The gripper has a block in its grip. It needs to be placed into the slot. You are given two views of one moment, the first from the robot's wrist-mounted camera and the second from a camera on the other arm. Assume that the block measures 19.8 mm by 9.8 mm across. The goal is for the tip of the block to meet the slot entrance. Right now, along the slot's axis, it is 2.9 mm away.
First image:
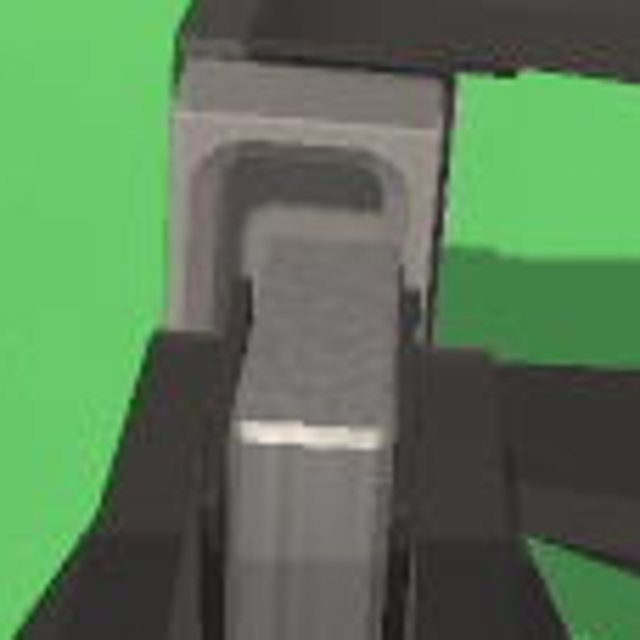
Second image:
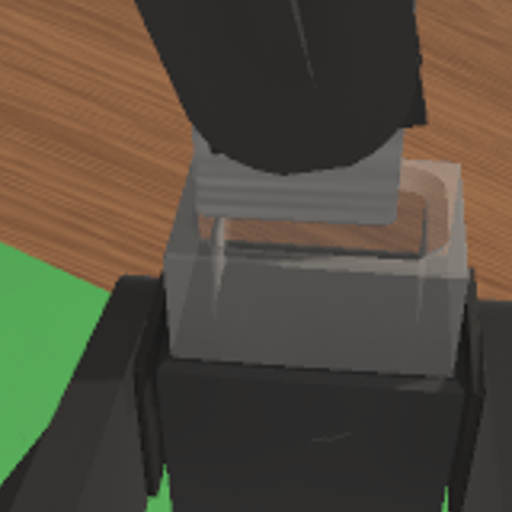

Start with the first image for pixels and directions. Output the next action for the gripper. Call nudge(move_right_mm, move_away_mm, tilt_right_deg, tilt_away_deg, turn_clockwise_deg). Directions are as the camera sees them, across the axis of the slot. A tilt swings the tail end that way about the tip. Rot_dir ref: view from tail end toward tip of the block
nudge(-3.2, -2.2, 0, 0, 2)
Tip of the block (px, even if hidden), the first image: (328, 356)
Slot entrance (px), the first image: (292, 309)
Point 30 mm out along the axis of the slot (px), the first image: (263, 504)
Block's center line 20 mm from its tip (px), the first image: (314, 486)
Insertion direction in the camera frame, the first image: [0.03, -0.39, 0.92]
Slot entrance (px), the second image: (321, 204)
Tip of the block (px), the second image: (297, 197)
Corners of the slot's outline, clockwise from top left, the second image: (223, 164), (428, 177), (430, 249), (206, 234)
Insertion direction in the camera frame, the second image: [-0.04, 0.77, 0.64]
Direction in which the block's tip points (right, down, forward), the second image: [-0.04, 0.77, 0.64]
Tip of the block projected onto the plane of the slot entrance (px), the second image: (297, 220)
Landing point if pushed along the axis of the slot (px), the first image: (330, 340)
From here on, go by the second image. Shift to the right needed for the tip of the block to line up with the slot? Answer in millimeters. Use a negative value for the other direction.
2.5
